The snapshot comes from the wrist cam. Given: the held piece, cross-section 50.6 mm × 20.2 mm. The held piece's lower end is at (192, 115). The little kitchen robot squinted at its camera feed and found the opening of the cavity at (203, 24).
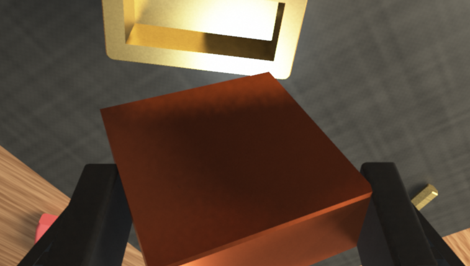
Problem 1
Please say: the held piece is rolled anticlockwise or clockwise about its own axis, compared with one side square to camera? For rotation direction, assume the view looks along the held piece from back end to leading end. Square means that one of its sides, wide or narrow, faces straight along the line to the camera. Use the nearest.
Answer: clockwise
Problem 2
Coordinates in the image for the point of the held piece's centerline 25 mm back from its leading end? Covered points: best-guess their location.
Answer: (221, 168)
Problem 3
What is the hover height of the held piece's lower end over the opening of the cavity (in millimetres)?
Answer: 29.8
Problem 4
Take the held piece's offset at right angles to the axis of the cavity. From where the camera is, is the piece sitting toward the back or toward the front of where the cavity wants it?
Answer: back
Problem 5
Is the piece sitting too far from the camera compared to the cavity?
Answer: Yes
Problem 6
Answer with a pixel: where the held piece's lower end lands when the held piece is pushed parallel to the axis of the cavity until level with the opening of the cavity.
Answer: (199, 67)
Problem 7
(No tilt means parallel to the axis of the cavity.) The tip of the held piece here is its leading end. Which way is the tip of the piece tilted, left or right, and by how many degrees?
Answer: Left, 23 degrees
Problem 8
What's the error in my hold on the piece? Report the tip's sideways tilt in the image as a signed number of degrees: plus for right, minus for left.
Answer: -23°
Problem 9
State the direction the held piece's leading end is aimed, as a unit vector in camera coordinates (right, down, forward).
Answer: [-0.42, -0.61, 0.67]
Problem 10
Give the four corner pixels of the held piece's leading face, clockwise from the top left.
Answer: (102, 109), (266, 72), (263, 120), (115, 159)
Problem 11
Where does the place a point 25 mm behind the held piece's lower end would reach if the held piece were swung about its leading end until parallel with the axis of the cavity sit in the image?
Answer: (183, 171)
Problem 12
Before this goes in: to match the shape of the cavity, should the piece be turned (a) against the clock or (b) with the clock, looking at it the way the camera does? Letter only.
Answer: b
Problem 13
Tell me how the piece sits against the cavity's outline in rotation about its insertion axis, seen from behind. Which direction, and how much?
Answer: Counterclockwise, 7 degrees
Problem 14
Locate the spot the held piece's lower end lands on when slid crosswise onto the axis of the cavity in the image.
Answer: (196, 67)
